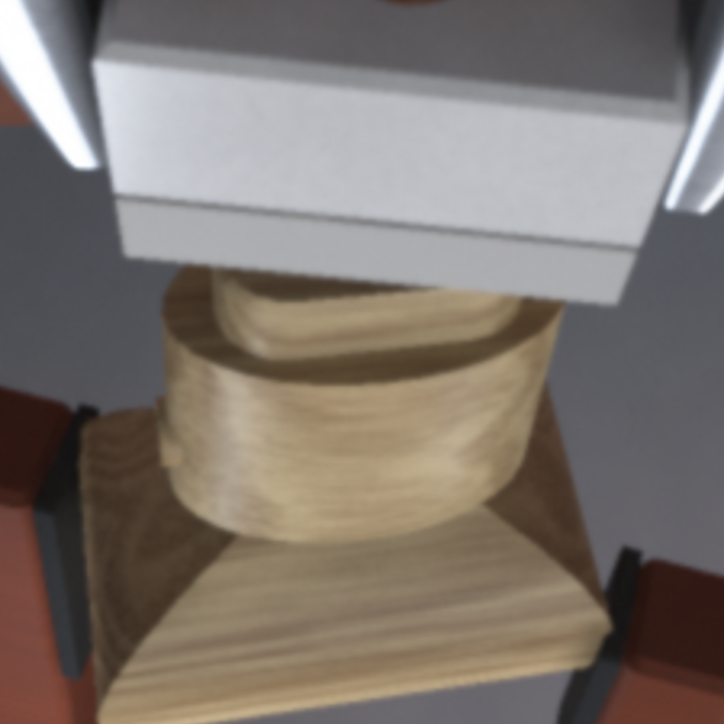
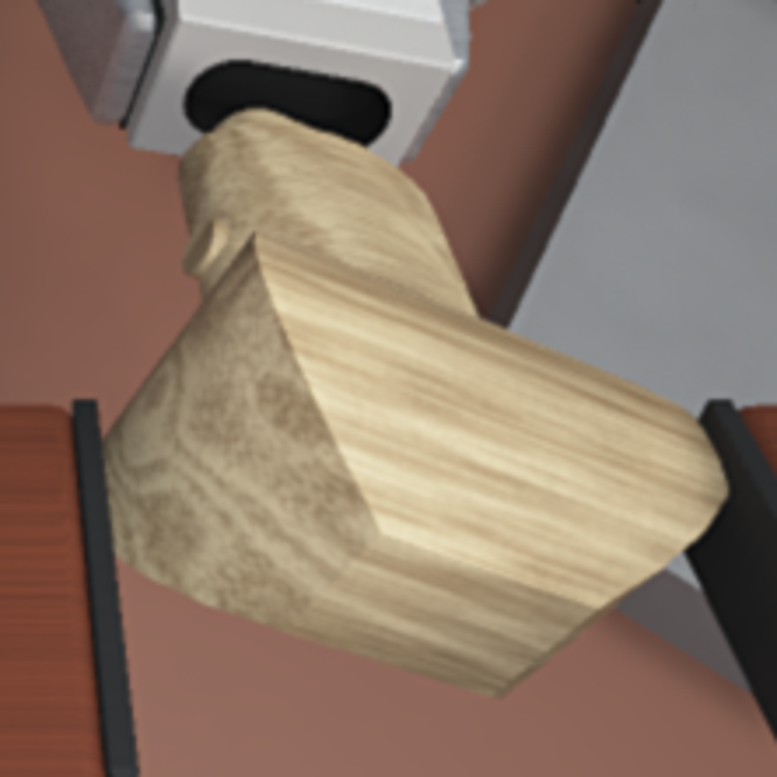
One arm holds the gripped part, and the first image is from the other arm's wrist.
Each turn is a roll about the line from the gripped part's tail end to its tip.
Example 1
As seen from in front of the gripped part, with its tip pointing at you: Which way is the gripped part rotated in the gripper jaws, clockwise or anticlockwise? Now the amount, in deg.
25° anticlockwise
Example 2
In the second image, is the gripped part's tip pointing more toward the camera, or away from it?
Away
